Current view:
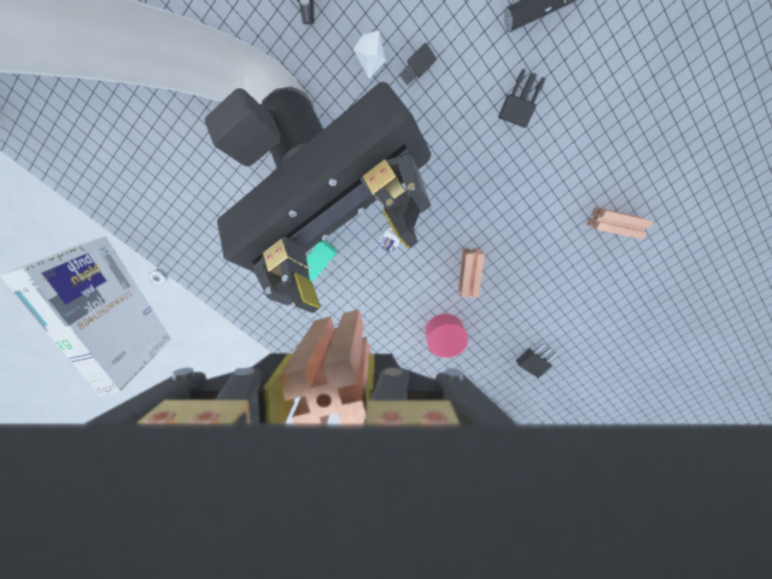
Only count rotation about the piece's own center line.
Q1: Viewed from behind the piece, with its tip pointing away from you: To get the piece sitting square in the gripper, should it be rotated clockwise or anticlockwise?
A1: Clockwise
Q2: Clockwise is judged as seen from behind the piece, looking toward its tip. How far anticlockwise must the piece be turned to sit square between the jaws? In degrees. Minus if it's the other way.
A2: -15
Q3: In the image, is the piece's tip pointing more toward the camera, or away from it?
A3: Away
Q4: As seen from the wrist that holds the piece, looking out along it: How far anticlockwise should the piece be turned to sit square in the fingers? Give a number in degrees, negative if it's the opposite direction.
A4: -15
